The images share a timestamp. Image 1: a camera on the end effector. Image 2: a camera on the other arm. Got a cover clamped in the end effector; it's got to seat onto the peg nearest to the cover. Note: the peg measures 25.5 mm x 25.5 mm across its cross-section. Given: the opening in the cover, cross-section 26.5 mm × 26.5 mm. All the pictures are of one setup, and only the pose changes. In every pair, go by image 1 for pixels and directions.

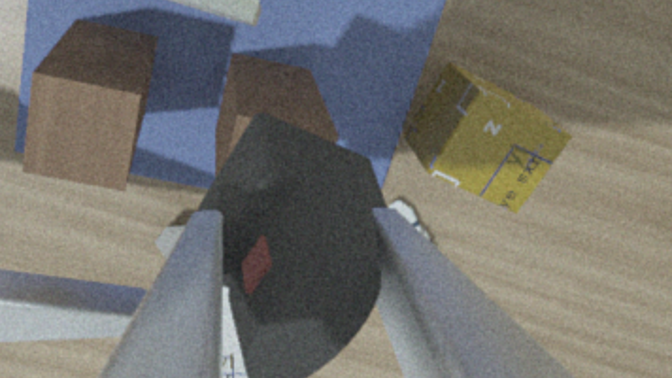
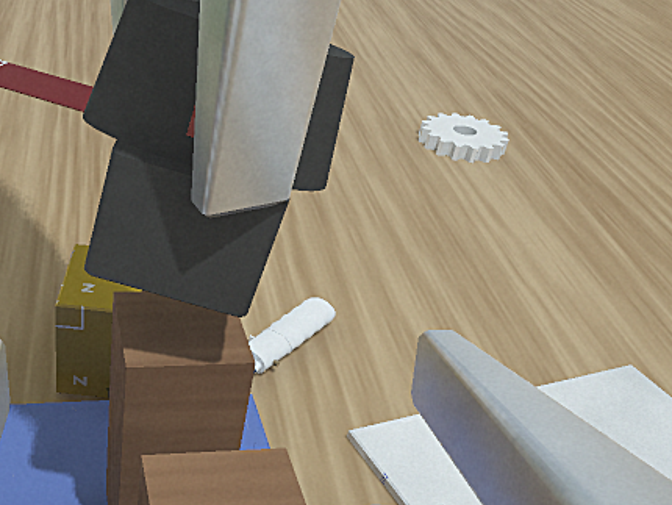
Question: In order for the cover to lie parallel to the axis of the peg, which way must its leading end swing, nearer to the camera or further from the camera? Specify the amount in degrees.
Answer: Further, 13.0 degrees
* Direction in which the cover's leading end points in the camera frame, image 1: [-0.06, -0.65, 0.75]

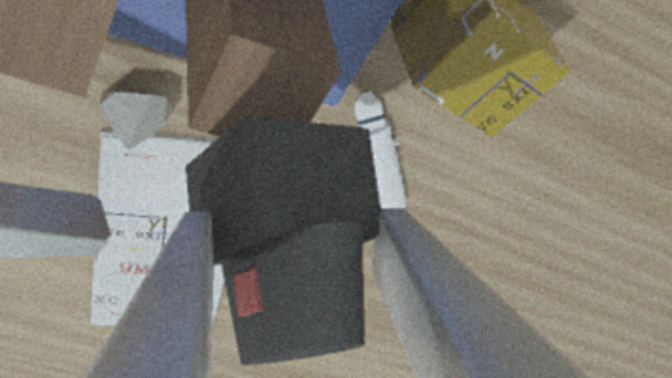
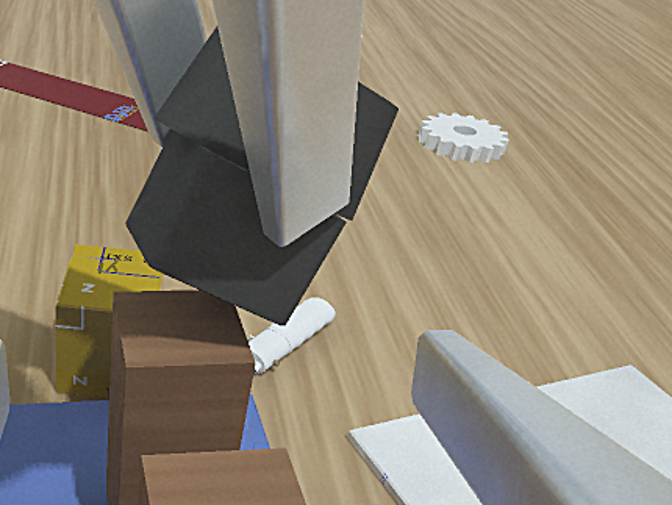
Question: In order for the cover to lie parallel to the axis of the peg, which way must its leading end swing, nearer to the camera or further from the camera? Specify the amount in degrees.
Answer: Further, 29.9 degrees
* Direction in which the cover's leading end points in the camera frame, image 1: [-0.10, -0.97, 0.21]

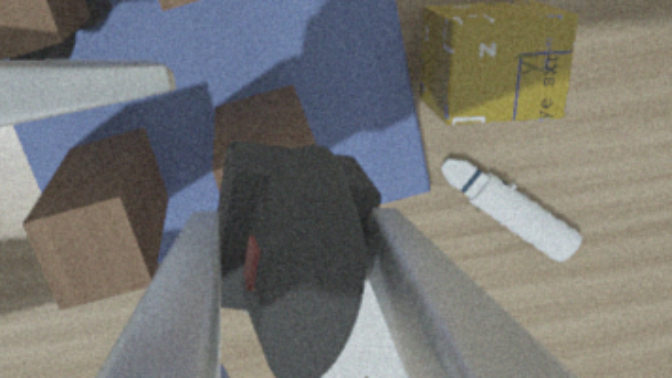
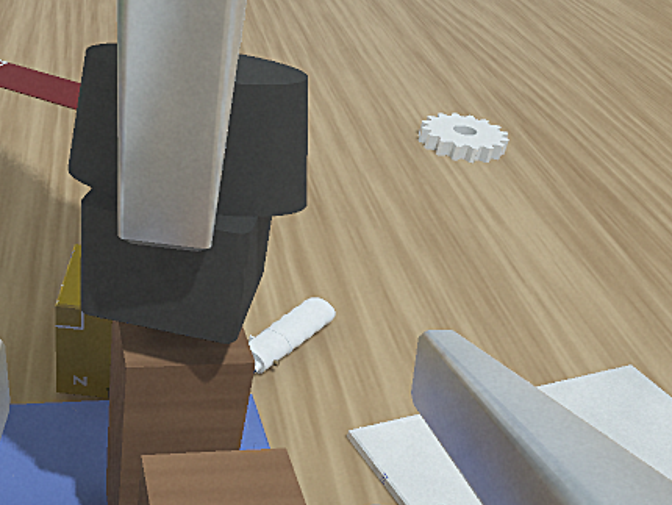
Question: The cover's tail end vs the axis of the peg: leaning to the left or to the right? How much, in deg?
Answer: Right, 3.2 degrees
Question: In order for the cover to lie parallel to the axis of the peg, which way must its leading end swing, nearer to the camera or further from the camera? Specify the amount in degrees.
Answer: Nearer, 0.4 degrees
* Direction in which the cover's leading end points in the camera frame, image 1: [-0.06, -0.40, 0.91]

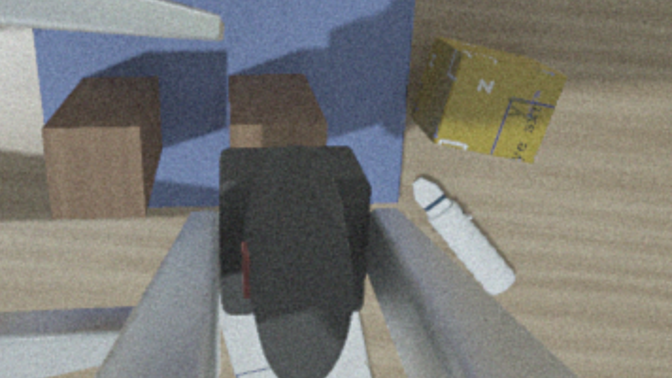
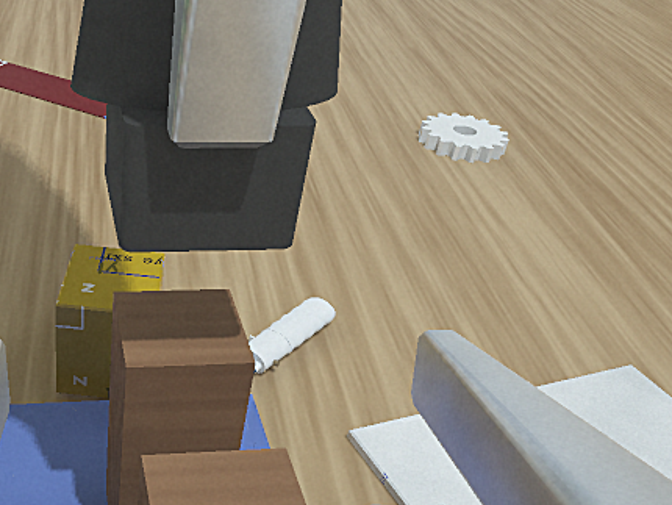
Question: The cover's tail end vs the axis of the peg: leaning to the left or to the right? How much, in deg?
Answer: 0.0 degrees
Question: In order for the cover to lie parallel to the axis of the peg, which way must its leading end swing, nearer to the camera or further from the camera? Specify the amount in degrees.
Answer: 0.0 degrees
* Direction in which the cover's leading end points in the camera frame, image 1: [-0.01, -0.42, 0.91]
